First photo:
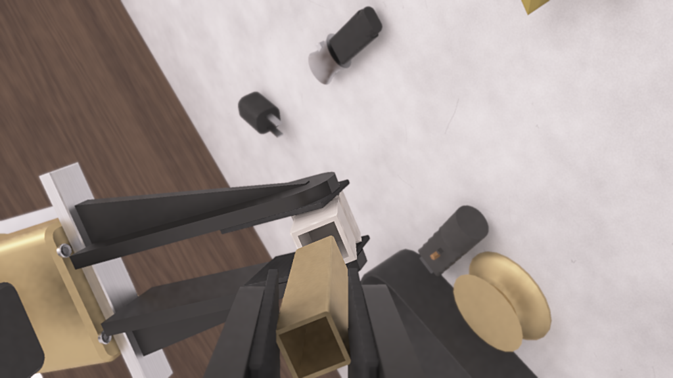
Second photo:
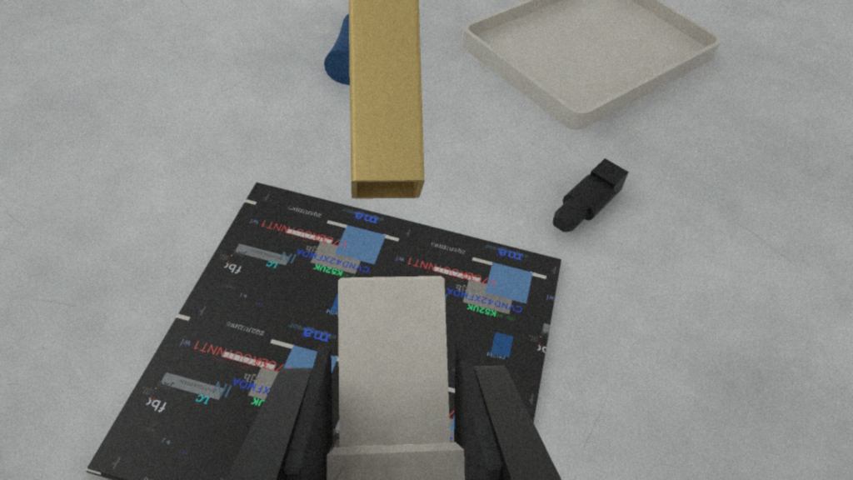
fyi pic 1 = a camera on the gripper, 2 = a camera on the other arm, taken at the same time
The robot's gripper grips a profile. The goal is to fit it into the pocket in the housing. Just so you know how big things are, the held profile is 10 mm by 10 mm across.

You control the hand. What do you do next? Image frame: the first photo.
It's lined up and straight, so guide it straight in.

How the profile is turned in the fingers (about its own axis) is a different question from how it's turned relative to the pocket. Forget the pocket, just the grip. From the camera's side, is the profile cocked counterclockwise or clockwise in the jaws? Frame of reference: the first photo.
counterclockwise

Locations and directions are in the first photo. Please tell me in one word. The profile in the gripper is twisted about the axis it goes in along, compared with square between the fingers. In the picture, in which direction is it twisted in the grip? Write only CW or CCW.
CCW
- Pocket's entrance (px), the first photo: x=323, y=246
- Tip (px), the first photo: x=321, y=260
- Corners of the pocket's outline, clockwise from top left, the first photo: x=297, y=235, x=334, y=221, x=349, y=256, x=313, y=270
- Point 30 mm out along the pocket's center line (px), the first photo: x=319, y=283
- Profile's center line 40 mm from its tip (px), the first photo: x=314, y=326
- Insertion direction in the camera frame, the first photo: [0.00, -0.17, 0.99]
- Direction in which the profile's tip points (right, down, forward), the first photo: [0.00, -0.17, 0.99]
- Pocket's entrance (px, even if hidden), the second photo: x=389, y=283
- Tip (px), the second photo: x=386, y=189
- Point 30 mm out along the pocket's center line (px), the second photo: x=384, y=78
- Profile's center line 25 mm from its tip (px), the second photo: x=383, y=25
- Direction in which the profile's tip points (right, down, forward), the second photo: [0.03, 0.98, -0.19]
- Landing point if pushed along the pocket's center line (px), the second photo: x=388, y=283
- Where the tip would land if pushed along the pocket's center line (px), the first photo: x=323, y=246
